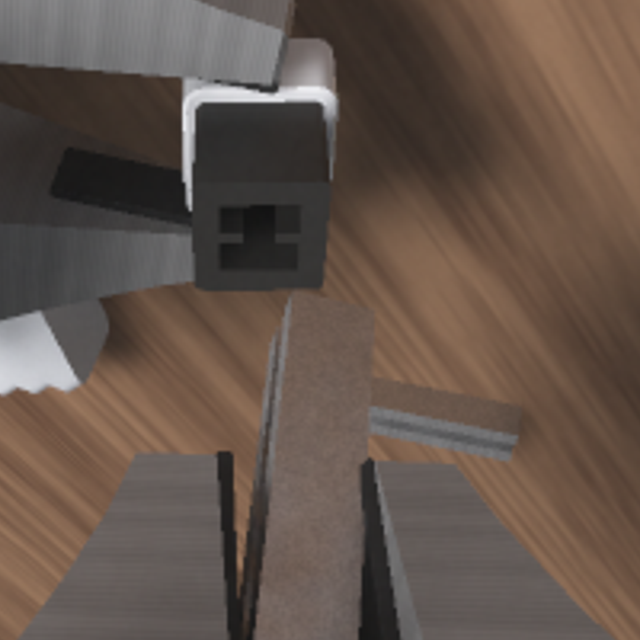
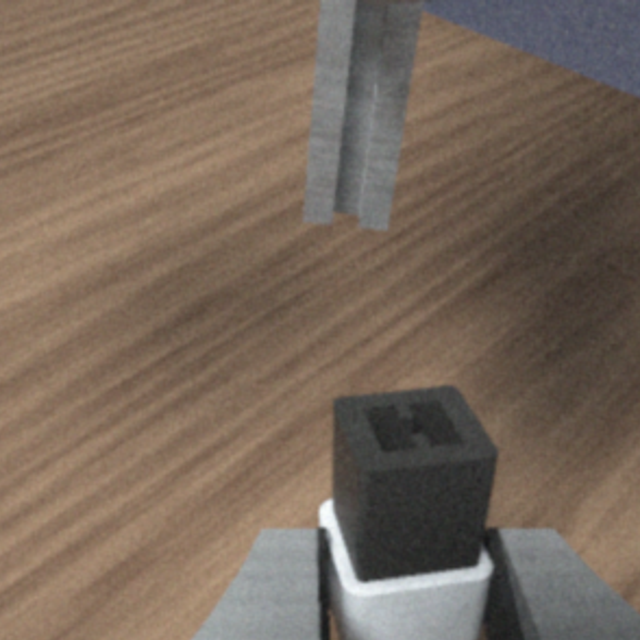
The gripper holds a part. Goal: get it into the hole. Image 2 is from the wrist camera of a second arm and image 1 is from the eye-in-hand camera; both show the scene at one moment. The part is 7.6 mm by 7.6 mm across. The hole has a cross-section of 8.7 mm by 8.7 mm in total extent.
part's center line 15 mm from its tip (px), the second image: (368, 20)
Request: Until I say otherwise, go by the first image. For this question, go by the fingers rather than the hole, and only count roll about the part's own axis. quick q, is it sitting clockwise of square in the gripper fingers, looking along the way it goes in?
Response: yes
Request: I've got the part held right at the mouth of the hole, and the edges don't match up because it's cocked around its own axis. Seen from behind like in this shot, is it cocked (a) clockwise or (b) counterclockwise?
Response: a
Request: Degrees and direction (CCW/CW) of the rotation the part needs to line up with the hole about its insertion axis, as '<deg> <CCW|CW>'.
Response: 14 CCW
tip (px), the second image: (346, 208)
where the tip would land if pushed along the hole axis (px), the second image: (343, 406)
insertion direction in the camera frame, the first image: [0.05, -0.75, 0.66]
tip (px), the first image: (321, 327)
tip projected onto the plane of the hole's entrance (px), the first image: (312, 189)
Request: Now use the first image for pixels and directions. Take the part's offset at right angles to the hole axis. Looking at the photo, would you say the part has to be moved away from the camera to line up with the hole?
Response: Yes
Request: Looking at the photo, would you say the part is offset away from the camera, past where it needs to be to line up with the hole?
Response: No
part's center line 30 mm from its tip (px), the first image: (295, 615)
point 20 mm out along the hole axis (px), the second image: (427, 236)
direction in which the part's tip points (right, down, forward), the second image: [-0.08, 0.70, 0.71]
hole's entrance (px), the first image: (259, 238)
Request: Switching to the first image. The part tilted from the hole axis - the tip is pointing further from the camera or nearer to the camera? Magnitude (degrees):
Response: nearer, 4°
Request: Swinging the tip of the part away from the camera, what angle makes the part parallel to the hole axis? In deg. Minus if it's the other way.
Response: +4
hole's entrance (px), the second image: (411, 425)
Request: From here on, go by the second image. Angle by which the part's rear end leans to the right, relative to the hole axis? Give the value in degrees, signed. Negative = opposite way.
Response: +6
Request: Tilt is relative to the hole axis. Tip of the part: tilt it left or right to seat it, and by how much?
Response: Right by 6°
